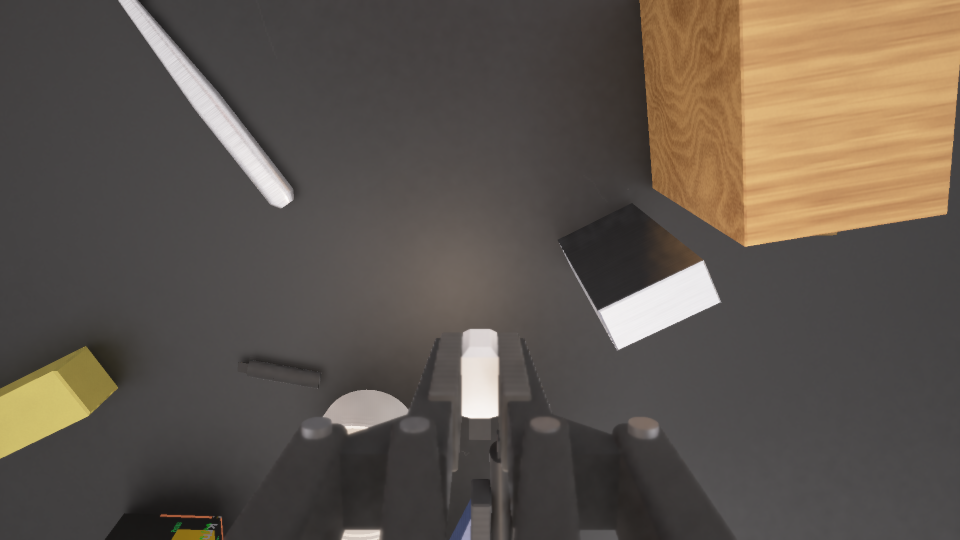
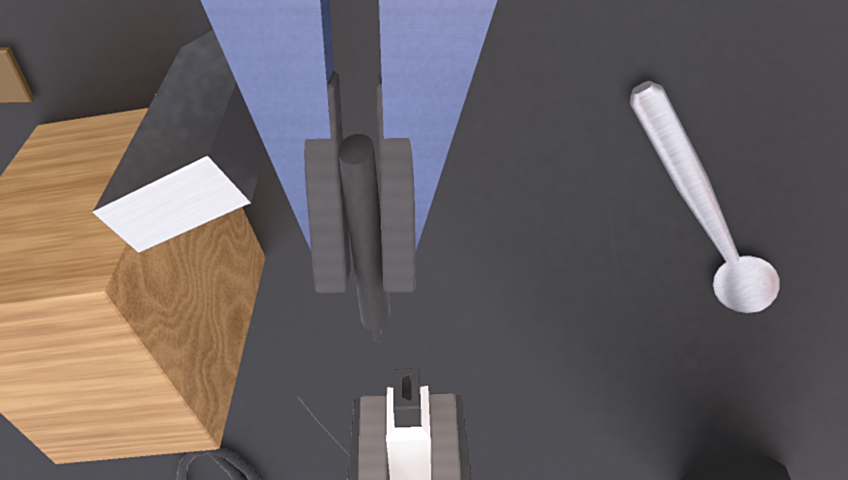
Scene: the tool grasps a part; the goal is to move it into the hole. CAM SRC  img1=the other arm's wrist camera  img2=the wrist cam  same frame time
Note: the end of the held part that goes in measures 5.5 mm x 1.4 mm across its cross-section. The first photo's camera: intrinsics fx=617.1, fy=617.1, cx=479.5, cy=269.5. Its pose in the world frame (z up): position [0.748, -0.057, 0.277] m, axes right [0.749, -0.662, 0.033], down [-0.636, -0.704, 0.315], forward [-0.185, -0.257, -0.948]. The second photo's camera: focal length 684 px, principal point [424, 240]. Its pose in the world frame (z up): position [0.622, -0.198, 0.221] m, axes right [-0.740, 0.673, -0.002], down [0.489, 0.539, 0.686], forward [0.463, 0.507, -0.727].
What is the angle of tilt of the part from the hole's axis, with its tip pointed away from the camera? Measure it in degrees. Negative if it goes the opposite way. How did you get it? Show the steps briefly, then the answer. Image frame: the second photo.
If it were straight, the part would be seen about 42° from end-on
It's seen about 44° from end-on
Its rear end leans 44 - 42 = 2° away from the camera, so its tip points toward the camera
Final answer: -2
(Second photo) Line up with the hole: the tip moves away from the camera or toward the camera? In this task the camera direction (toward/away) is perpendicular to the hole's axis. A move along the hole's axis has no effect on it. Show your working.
The second photo: tip at [377, 333], hole at [406, 387]
The first photo: tip at [499, 435], hole at [480, 428]
Let g be the gap along the axis, d the offset away from the second photo's camera, and s the offset to the right in the second photo
s ≈ -4.6 mm
In the second photo it looks 10.0 mm out along the axis: 0.6 g + 0.8 d + 0.02 s = 10.0
In the first photo it looks 1.6 mm out along the axis: 0.82 g - 0.58 d - 0.04 s = 1.6
Solving: g = 7.0 mm, d = 7.4 mm
Final answer: toward
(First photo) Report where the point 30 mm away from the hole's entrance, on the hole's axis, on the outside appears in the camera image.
[480, 526]
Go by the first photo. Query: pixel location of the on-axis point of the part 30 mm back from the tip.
[500, 524]
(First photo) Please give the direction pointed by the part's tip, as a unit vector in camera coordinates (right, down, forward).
[-0.02, -0.92, -0.39]
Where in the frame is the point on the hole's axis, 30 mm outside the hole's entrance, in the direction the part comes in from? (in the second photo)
[400, 267]
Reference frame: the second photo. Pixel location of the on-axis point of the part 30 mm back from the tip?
[362, 201]
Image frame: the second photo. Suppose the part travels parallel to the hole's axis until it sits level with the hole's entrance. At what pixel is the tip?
[380, 357]
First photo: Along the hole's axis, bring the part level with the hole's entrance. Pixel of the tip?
[499, 412]
